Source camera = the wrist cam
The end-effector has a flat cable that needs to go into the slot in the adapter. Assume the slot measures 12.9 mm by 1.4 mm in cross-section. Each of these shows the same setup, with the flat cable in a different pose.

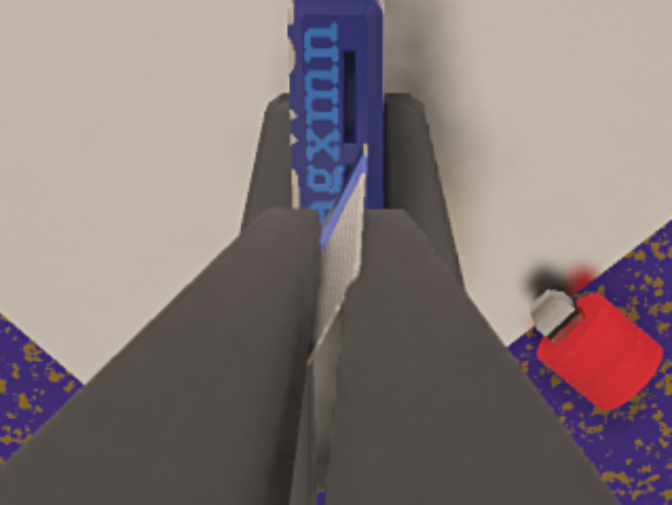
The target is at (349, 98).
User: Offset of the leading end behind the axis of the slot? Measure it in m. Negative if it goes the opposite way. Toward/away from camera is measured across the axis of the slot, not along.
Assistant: 0.0068

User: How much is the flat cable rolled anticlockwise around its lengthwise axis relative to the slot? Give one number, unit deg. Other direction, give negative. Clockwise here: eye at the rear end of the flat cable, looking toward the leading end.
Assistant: -26

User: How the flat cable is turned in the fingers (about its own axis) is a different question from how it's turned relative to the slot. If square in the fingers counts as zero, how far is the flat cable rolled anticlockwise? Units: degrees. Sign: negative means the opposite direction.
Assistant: -26
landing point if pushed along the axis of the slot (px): (349, 146)
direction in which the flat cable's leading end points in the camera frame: [0.01, -0.36, 0.93]

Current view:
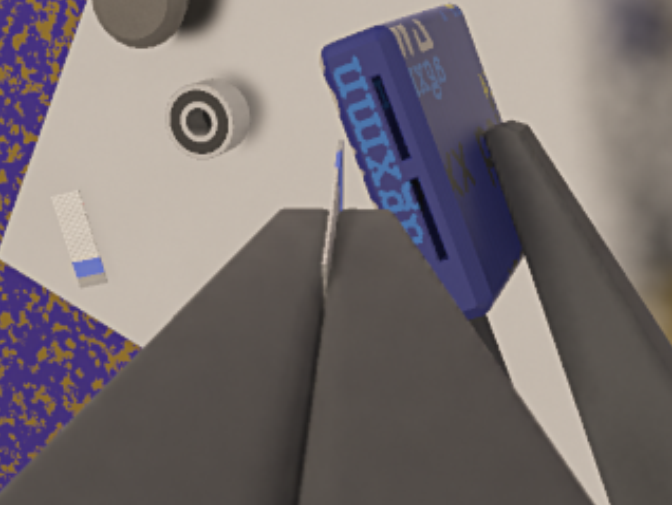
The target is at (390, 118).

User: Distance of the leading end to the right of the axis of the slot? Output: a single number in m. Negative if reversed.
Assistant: 0.0017

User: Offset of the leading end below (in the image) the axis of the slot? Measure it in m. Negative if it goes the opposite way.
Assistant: 0.0037

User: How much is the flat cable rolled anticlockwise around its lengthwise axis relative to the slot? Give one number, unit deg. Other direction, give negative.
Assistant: -23

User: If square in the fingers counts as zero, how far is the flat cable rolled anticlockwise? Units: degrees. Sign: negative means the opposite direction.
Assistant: 0
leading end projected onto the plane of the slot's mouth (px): (401, 144)
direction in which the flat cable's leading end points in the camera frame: [0.01, -0.36, 0.93]

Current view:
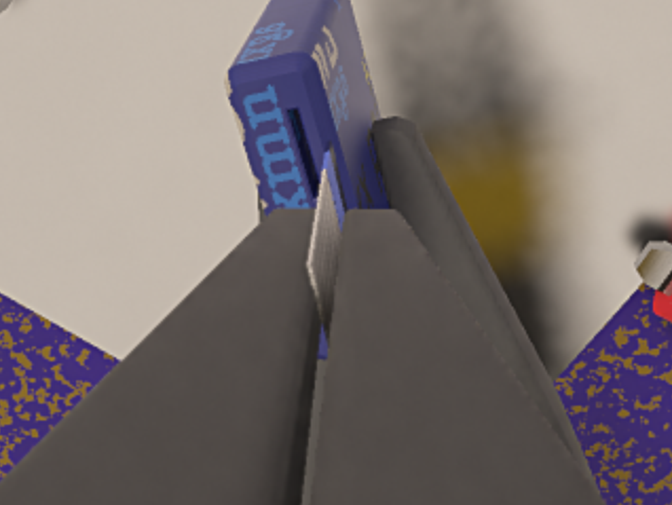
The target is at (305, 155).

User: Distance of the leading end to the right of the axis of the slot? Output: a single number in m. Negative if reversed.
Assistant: 0.0052

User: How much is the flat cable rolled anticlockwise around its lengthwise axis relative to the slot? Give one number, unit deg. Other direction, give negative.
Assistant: -2

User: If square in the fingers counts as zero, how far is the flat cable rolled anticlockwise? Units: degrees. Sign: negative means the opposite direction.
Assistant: 12
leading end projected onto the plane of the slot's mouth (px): (345, 158)
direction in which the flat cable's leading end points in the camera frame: [0.01, -0.36, 0.93]

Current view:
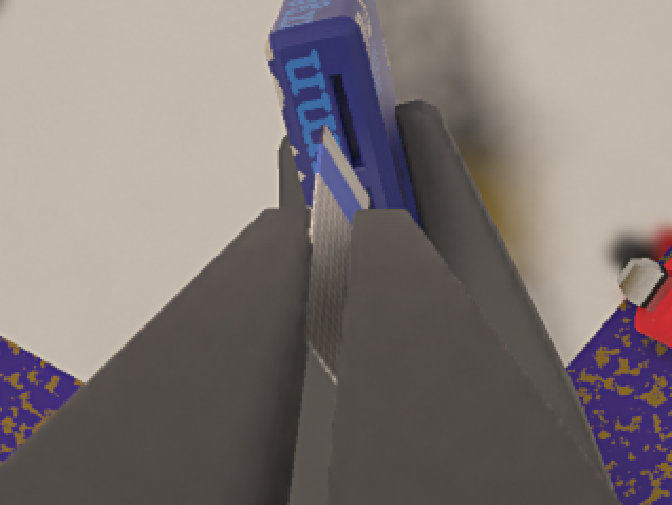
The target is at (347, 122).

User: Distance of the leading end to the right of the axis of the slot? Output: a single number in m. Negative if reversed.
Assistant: 0.0004

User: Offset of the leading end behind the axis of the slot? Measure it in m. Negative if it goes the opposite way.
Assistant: 0.0021

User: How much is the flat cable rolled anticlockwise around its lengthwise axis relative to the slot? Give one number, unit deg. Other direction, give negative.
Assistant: 12

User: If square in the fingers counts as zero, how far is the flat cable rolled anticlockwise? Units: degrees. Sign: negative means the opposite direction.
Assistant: 25
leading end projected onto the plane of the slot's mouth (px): (347, 138)
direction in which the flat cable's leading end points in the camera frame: [0.02, -0.59, 0.81]

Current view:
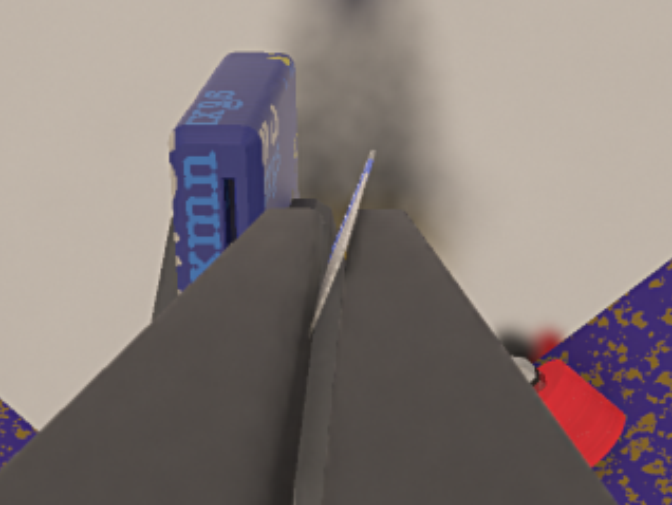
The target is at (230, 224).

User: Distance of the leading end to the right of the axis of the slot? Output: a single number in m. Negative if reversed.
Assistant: 0.0145

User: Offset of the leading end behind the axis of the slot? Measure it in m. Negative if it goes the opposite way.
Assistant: -0.0130

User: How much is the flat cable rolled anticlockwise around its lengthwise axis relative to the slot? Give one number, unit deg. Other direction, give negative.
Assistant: -21

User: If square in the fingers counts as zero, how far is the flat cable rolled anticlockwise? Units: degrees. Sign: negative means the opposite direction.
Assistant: -21
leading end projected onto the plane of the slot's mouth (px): (360, 168)
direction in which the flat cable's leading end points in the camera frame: [0.08, -0.28, 0.96]

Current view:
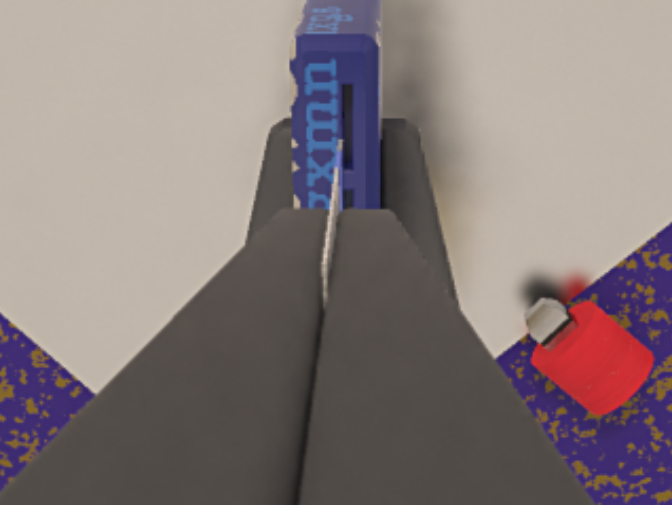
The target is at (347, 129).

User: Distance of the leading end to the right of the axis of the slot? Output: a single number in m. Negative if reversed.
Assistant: 0.0000

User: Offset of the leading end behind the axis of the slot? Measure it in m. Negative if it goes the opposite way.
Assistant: 0.0000

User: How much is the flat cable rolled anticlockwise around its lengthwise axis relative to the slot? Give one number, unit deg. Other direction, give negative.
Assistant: 0

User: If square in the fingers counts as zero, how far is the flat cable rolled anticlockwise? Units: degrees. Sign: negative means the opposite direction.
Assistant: 0
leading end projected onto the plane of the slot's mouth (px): (347, 129)
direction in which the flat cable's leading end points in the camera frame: [0.01, -0.36, 0.93]

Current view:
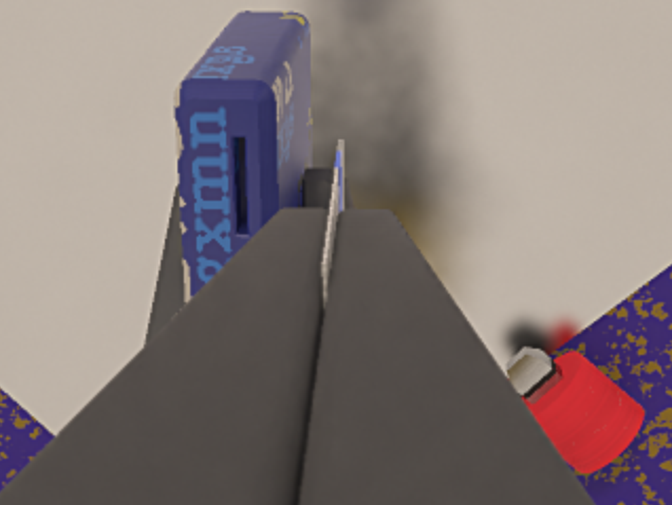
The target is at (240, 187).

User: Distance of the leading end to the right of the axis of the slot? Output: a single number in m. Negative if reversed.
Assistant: 0.0118

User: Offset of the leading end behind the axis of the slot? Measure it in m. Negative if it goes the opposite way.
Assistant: -0.0046

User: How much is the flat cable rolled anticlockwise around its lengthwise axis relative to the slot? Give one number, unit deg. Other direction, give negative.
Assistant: 0

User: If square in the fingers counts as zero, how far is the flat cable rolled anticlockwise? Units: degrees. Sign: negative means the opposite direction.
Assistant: 0
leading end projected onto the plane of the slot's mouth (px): (341, 184)
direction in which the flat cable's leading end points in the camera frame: [0.01, -0.36, 0.93]

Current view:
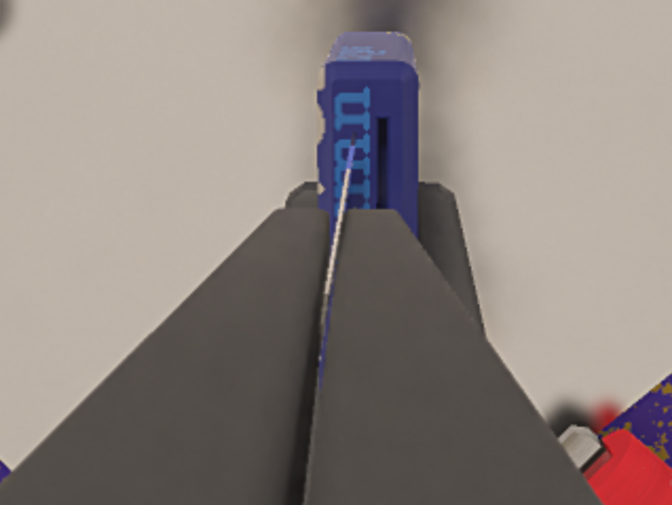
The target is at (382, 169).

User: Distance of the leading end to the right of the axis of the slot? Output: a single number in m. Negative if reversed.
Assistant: -0.0041

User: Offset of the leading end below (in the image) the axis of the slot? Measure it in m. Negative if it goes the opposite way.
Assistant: 0.0002

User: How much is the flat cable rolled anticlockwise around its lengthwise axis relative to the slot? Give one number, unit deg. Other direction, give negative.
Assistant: -8

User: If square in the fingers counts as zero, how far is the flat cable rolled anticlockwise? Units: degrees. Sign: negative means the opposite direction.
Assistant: -8
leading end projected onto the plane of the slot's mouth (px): (349, 171)
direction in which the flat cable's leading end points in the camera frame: [0.06, -0.46, 0.88]
